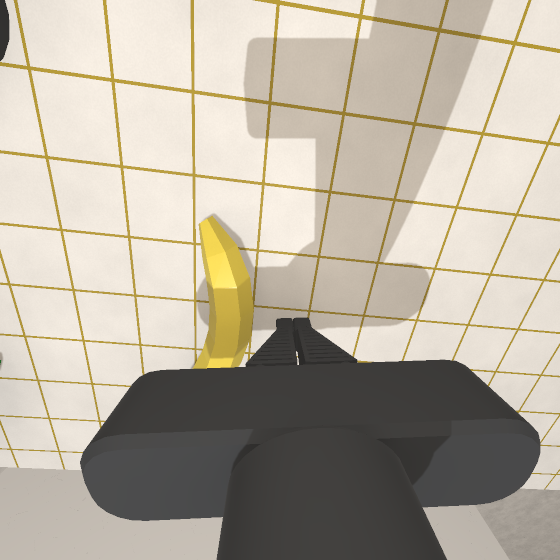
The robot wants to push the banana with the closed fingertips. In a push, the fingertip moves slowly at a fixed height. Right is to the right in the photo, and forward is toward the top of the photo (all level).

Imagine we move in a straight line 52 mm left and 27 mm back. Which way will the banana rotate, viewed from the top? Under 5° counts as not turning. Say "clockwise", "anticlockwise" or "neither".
clockwise

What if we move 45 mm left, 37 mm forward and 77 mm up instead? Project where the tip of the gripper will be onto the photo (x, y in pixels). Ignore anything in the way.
[150, 365]

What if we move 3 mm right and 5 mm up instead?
[298, 332]

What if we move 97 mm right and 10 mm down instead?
[435, 318]
